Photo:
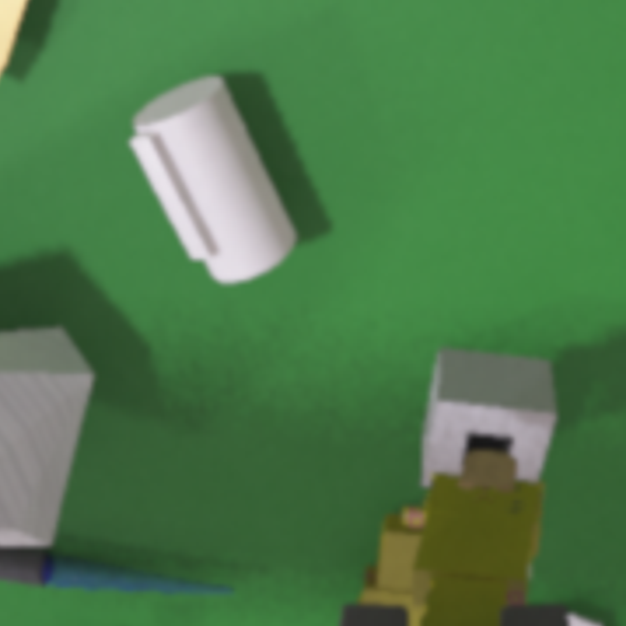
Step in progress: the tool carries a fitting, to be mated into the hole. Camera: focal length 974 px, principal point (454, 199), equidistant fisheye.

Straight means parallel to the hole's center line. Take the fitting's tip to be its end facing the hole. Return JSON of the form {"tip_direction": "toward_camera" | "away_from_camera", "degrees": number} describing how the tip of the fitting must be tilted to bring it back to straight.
{"tip_direction": "toward_camera", "degrees": 6}
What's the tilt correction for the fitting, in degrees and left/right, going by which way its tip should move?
8° left
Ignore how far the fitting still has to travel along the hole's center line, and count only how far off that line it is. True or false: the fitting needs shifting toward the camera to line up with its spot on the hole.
False
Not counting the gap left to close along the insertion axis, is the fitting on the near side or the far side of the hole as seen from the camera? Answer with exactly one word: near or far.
near
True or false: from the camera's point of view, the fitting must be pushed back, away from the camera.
True
